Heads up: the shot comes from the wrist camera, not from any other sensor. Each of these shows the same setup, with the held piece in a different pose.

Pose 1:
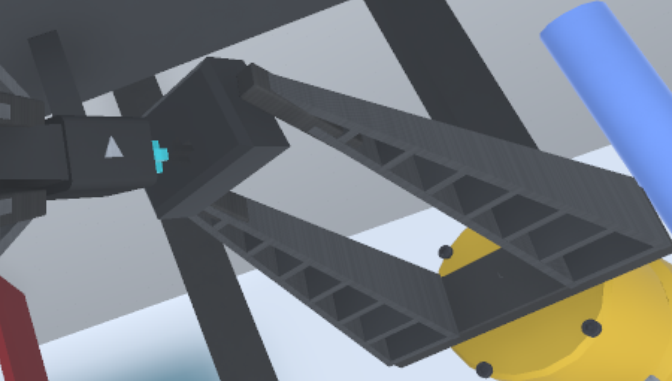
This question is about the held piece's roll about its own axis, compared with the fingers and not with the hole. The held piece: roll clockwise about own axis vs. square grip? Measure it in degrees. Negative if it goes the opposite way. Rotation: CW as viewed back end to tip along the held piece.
-10

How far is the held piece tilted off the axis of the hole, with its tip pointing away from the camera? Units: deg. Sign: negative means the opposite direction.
0
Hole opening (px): (180, 153)

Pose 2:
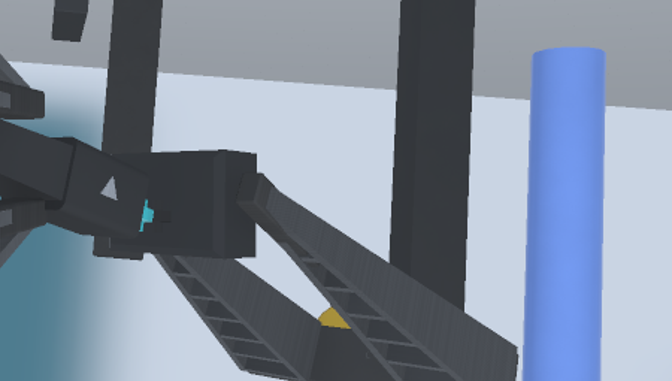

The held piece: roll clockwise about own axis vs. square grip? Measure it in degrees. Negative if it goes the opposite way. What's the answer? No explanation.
0

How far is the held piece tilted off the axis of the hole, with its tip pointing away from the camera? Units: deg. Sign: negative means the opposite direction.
0
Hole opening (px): (158, 216)

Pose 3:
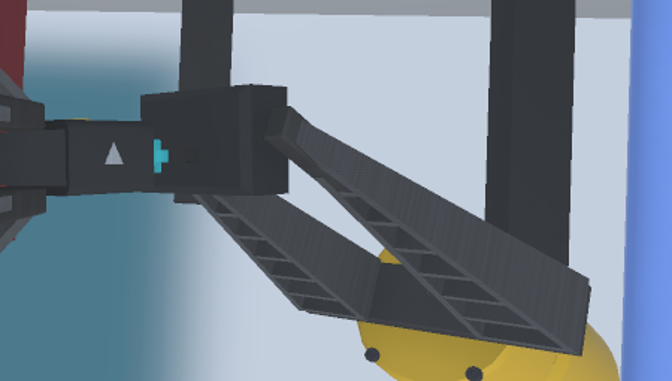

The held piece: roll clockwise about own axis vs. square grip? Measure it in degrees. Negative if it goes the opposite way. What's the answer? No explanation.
0

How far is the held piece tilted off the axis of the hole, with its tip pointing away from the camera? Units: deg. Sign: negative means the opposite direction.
0
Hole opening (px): (186, 155)

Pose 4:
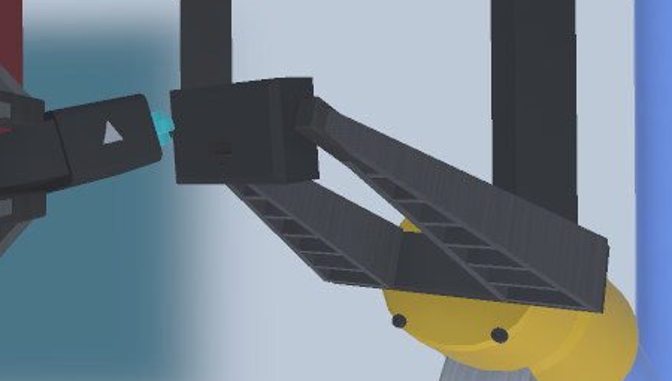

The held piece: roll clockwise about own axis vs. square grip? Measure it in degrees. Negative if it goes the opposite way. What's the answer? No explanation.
-12

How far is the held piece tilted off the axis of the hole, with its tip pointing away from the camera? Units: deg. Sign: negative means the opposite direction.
-4
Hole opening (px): (218, 148)

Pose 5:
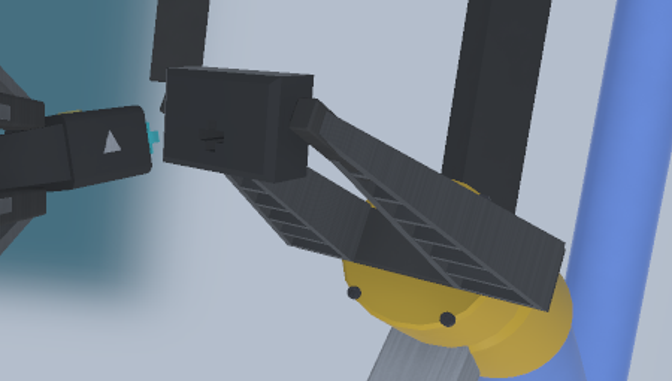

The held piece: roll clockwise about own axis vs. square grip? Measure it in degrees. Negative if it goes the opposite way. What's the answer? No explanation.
-5

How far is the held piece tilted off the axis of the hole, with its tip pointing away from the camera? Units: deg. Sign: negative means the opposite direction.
2
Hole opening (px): (210, 135)

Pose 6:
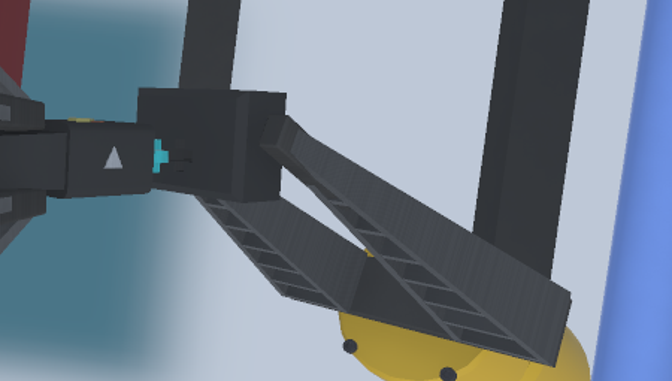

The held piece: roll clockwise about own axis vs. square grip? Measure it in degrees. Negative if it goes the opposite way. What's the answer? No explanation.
6

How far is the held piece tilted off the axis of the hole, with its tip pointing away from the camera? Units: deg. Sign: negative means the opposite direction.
0
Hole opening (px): (179, 155)
